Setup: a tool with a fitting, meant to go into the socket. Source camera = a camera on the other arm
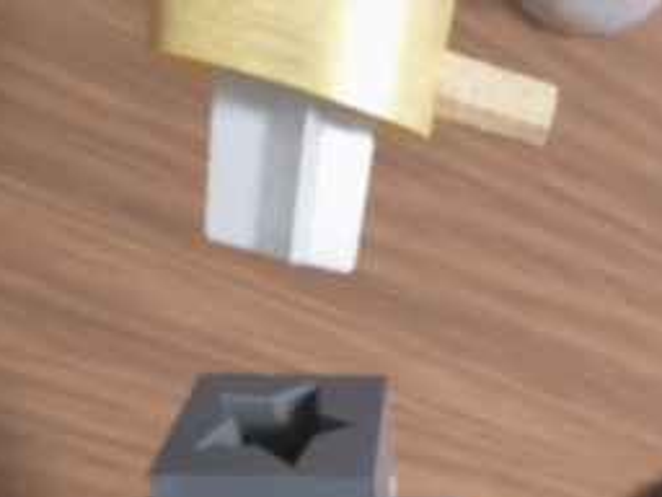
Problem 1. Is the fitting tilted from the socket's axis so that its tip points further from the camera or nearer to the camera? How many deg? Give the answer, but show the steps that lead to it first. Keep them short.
If it were straight, the fitting would be seen about 72° from end-on
It's seen about 86° from end-on
Its rear end leans 86 - 72 = 14° further from the camera, so its tip points nearer to the camera
Answer: 14° nearer

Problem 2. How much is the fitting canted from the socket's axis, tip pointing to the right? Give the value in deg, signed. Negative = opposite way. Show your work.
Tip at (278, 253)
10 mm back along its center line: (292, 121)
If it were straight, that would be at (257, 118)
The difference has a component of 35.4 px to the right
At about 12.52 px/mm, that's 35.4 / 12.52 = 2.8 mm
Its rear end leans asin(2.8 / 10) = 16° that way, so its tip points to the left
Answer: -16
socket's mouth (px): (278, 420)
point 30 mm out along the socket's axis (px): (211, 58)

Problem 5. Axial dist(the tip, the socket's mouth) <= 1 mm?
no
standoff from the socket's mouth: 16.2 mm
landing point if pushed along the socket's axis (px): (304, 416)
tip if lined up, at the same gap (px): (248, 255)
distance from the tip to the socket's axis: 2.6 mm
